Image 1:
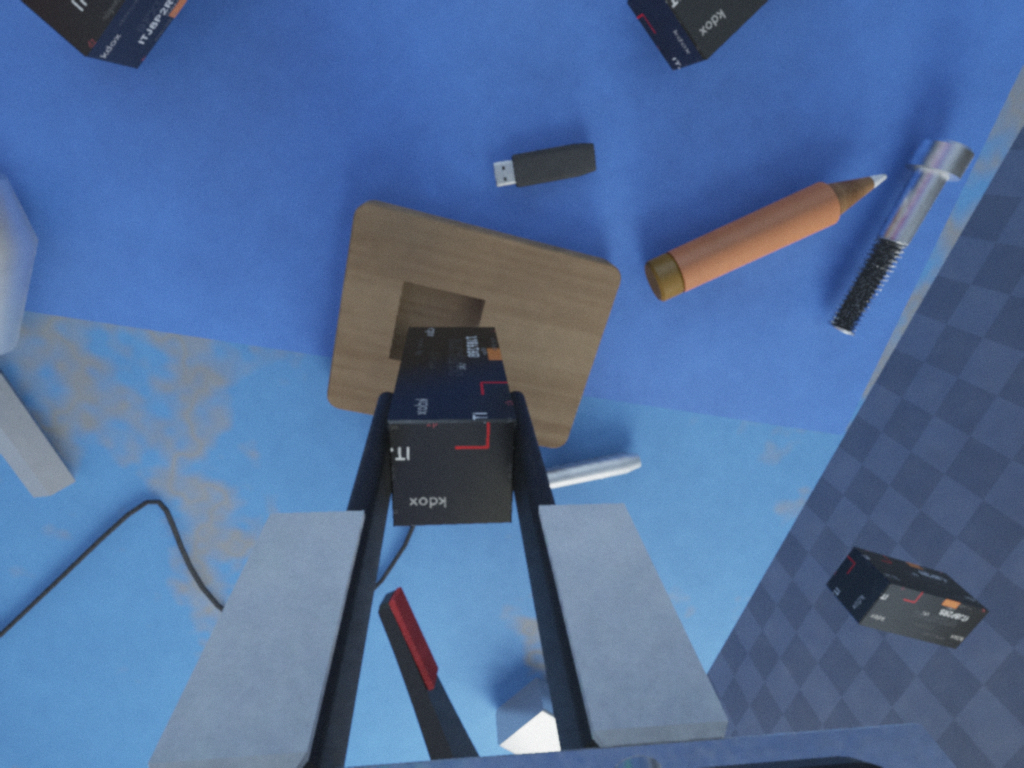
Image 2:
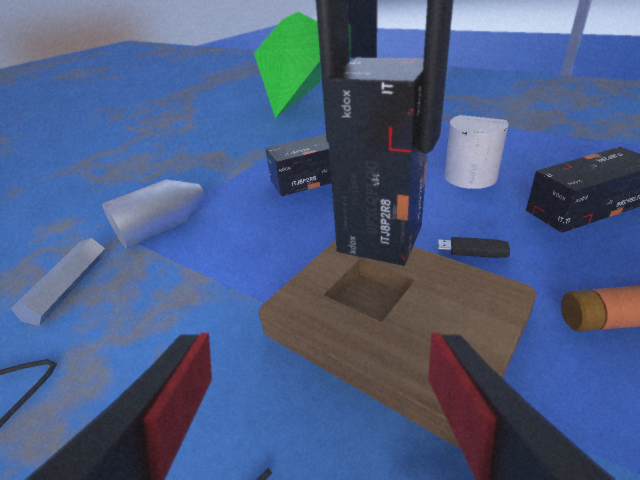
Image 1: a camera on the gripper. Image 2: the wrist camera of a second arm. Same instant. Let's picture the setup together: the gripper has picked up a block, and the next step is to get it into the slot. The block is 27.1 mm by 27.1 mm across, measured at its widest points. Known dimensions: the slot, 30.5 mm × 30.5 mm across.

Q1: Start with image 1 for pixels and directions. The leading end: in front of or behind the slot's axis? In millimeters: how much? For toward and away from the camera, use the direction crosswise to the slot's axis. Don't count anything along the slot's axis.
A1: Behind, 2 mm
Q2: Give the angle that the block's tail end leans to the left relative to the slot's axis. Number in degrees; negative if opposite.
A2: 0
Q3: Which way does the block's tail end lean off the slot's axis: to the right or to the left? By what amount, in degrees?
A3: 0 degrees
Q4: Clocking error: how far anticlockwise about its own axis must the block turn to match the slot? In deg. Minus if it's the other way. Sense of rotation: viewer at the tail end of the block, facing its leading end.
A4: -13
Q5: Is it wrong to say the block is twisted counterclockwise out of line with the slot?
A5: No
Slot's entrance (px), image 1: x=436, y=329
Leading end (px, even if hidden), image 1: x=452, y=366
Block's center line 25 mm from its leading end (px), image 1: x=452, y=398
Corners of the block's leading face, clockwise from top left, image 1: x=410, y=327, x=492, y=328, x=491, y=401, x=413, y=402
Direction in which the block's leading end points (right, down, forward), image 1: [-0.10, -0.40, 0.91]
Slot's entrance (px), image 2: x=369, y=287
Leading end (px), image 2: x=380, y=239
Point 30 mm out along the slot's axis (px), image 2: x=368, y=234
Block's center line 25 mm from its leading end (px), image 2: x=380, y=185
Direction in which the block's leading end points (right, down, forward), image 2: [0.08, 0.80, 0.59]
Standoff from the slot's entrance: 30 mm
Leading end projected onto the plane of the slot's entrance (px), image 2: x=380, y=294
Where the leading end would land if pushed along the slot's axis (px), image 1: x=452, y=336
